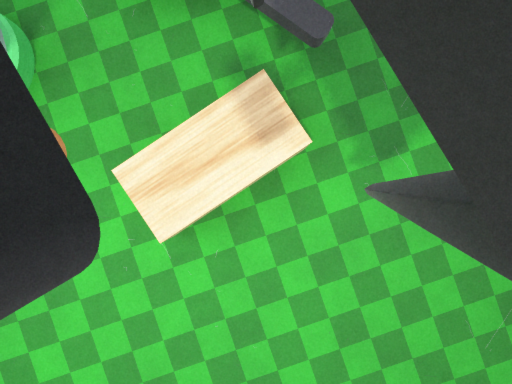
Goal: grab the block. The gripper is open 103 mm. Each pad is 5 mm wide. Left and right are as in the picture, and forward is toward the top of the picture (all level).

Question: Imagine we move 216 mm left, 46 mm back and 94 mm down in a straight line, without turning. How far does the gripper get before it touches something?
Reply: All the way
